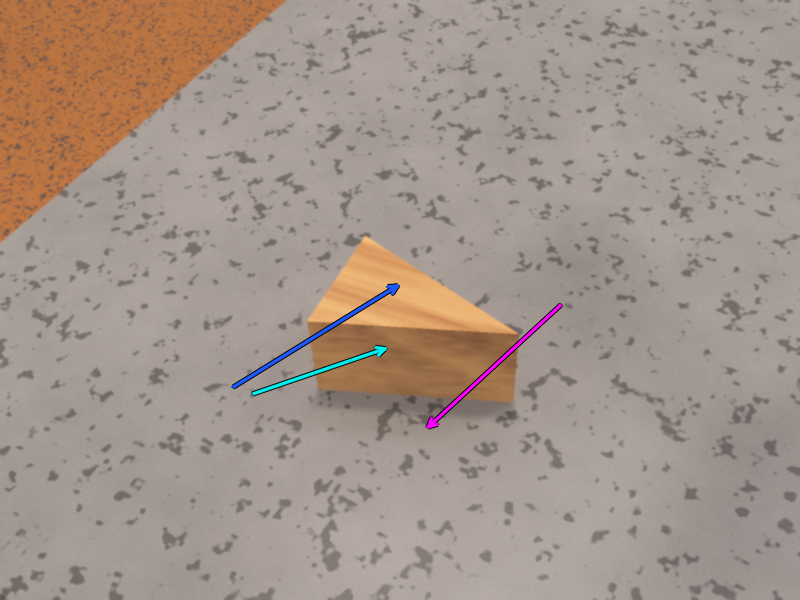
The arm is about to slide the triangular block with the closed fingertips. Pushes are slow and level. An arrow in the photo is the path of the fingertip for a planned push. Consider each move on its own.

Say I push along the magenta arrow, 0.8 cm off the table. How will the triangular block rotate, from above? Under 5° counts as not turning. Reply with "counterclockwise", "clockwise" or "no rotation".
clockwise

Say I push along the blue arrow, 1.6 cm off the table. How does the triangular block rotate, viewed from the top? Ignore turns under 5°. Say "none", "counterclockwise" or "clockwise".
clockwise
